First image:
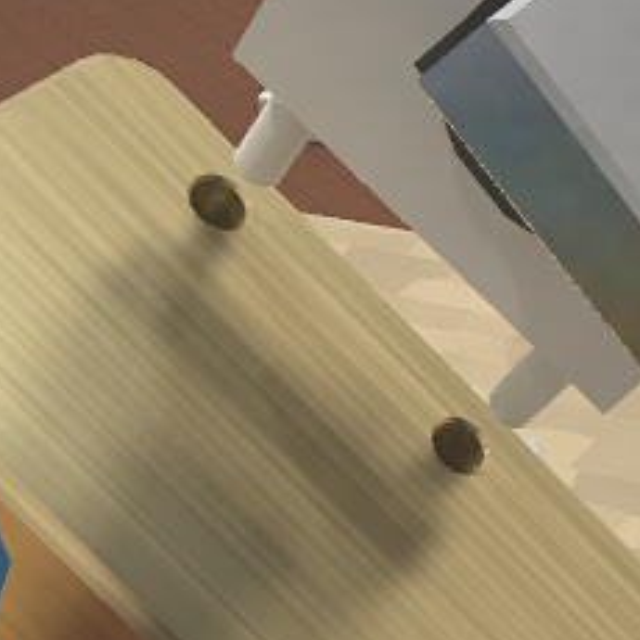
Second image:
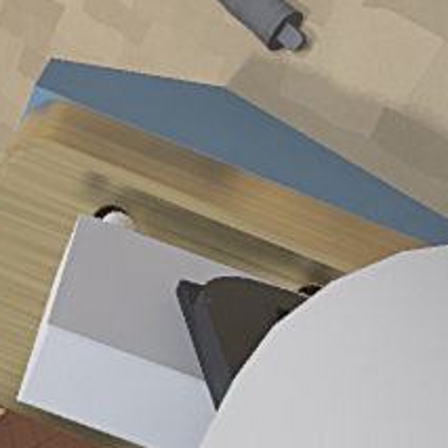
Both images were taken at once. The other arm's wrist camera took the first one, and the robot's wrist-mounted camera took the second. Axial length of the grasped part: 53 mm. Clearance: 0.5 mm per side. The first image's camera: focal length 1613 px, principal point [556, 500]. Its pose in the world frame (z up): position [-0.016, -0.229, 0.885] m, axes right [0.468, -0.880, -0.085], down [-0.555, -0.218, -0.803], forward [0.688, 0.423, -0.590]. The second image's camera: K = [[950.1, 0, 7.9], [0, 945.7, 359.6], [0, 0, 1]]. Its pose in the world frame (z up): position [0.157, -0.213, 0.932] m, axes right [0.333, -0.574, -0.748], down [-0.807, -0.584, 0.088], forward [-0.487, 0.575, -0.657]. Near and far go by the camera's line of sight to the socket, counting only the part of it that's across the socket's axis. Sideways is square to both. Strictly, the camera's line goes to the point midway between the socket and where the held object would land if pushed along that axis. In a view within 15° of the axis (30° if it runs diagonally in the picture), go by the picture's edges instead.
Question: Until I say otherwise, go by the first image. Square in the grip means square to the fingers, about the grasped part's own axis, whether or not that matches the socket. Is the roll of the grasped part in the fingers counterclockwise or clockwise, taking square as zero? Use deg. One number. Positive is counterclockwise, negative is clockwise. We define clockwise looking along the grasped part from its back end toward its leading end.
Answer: 0
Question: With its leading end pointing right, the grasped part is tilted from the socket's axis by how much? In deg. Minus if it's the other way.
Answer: +1
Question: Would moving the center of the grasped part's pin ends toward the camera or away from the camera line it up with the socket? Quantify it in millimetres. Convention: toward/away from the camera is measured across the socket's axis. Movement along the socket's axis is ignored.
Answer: toward, 2.4 mm
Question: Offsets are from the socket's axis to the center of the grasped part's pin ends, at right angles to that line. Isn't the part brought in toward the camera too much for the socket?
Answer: No
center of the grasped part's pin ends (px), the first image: [382, 290]
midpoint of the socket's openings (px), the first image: [341, 325]
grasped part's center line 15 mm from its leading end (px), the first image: [450, 210]
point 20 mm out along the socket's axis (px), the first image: [431, 221]
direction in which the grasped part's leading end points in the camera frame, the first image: [-0.53, 0.44, 0.72]
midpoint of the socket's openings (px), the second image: [211, 263]
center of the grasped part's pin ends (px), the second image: [222, 265]
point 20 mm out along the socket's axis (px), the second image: [215, 313]
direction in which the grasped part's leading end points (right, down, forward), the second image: [0.17, -0.46, 0.87]
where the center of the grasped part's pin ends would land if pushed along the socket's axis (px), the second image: [220, 252]
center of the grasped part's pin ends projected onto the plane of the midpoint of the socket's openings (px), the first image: [358, 318]
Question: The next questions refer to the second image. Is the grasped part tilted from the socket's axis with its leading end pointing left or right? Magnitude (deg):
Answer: right, 1°
